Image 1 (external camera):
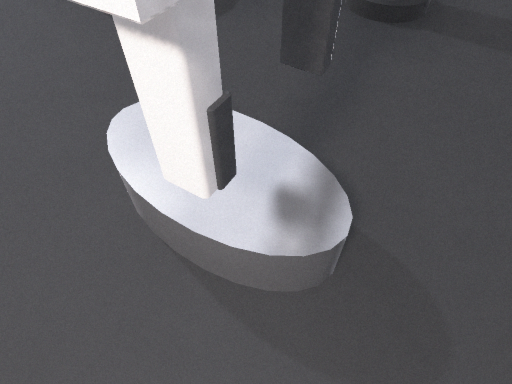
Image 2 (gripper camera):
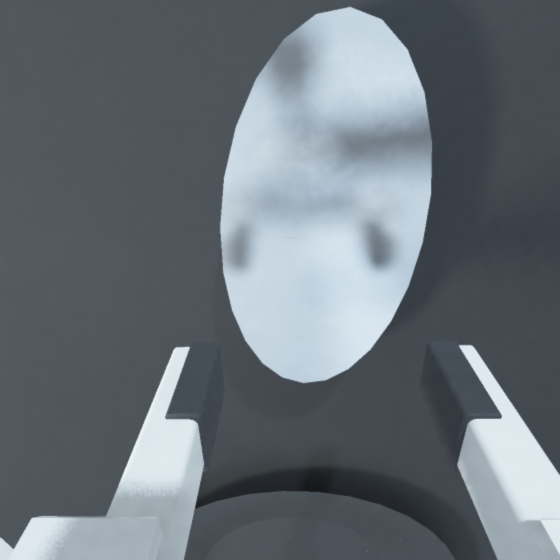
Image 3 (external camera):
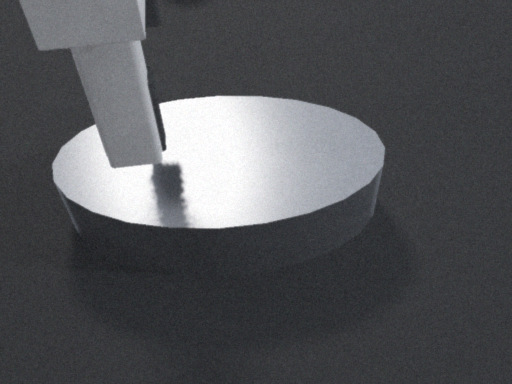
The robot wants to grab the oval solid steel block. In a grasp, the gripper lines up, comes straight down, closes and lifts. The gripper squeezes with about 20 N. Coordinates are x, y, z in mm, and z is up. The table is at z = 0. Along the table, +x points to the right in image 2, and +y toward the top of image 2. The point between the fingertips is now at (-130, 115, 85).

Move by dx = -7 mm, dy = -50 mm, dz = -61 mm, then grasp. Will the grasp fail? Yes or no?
Yes

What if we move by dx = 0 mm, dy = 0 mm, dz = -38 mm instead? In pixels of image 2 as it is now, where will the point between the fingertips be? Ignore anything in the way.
(315, 307)

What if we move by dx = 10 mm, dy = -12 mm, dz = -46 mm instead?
(334, 322)

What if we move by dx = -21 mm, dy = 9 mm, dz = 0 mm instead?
(256, 343)

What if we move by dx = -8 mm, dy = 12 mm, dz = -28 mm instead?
(297, 292)

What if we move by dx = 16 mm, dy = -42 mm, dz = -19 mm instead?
(353, 419)

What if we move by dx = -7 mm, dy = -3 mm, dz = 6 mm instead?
(300, 385)
